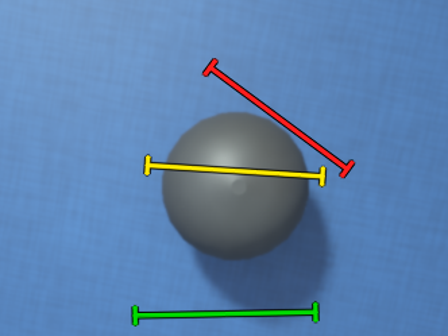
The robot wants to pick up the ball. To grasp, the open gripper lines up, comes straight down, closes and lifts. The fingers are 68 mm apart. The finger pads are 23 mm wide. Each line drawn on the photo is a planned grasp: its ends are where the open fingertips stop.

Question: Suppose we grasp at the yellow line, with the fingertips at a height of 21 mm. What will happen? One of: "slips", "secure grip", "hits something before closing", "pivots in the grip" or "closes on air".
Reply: secure grip
